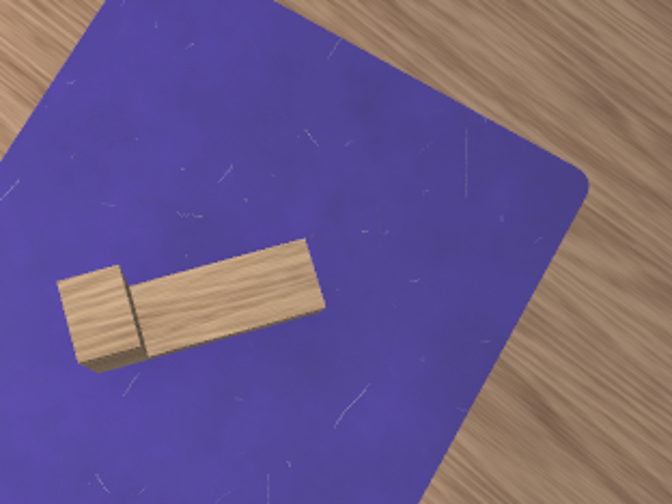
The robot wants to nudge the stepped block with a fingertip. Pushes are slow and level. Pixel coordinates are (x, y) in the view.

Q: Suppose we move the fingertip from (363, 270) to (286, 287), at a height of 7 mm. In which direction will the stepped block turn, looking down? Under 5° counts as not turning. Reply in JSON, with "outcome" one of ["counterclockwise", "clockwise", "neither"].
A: {"outcome": "neither"}
